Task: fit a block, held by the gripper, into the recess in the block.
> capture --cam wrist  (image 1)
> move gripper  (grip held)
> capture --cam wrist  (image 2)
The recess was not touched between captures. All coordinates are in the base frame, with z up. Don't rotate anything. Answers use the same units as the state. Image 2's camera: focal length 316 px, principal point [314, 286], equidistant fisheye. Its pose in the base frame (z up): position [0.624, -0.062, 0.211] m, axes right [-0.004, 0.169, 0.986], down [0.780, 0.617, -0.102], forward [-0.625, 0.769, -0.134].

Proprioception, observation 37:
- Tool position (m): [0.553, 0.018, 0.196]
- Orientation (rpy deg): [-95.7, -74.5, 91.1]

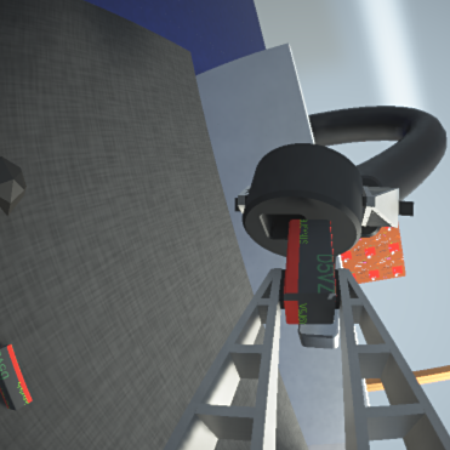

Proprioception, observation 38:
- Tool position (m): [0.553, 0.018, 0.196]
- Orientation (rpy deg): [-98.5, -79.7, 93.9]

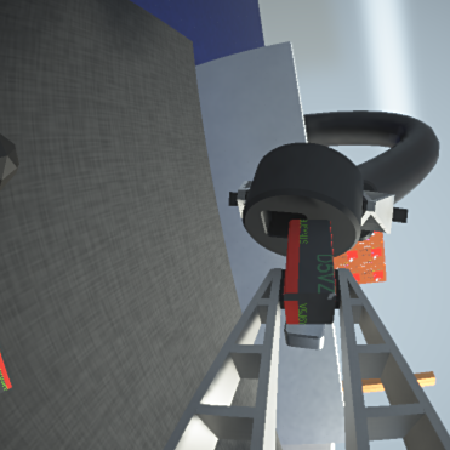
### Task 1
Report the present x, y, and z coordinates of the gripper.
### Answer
[0.553, 0.018, 0.196]
